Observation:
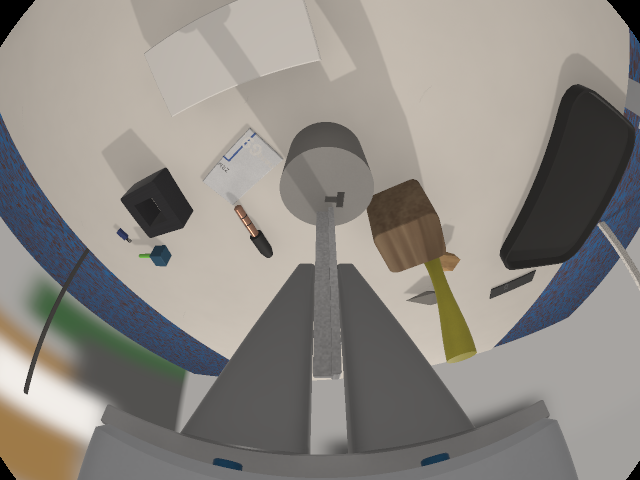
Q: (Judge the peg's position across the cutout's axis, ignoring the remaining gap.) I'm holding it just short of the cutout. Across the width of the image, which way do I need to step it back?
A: To the right.
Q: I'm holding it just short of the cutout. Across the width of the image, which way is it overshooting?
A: To the left.
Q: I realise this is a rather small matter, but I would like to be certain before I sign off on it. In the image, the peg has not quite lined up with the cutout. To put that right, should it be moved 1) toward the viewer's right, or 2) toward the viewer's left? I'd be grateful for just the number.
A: 1
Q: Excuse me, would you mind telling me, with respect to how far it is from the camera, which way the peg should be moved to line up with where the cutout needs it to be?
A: Nearer the camera
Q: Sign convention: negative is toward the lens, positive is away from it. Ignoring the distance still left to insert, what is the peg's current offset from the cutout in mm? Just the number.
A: 8.2
